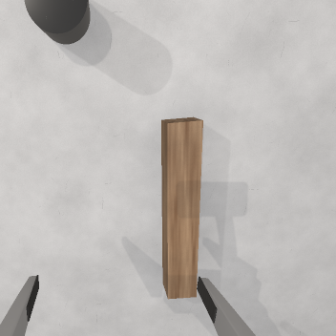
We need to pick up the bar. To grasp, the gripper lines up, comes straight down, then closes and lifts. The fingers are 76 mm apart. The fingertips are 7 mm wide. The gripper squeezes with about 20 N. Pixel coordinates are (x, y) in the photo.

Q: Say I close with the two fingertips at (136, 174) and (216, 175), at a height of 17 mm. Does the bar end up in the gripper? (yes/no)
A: yes
